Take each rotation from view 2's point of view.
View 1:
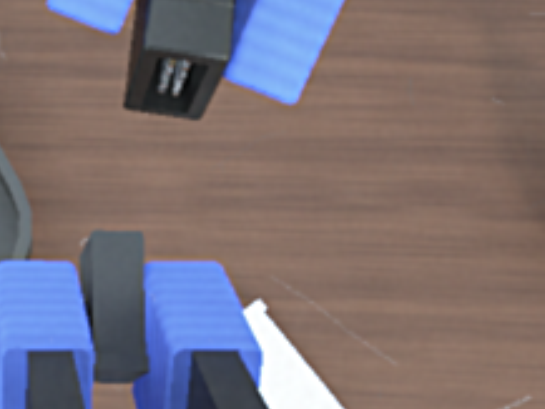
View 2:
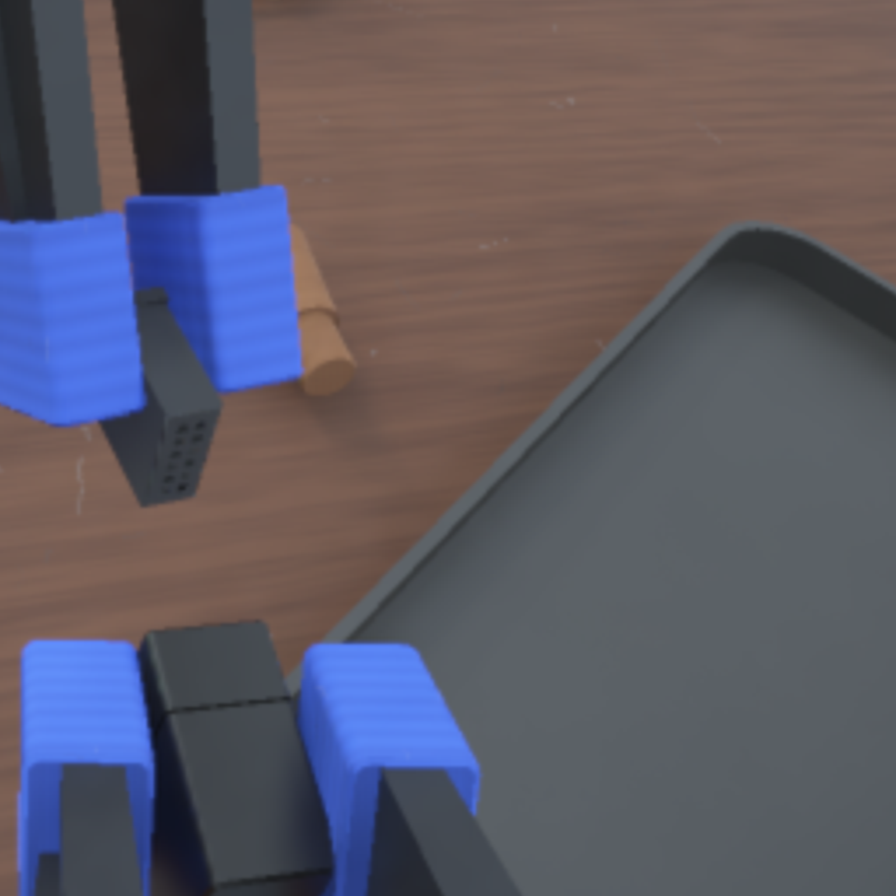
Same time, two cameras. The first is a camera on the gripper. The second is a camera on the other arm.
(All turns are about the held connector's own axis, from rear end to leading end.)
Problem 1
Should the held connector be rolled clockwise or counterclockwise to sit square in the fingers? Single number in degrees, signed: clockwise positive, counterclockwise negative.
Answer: -0.1
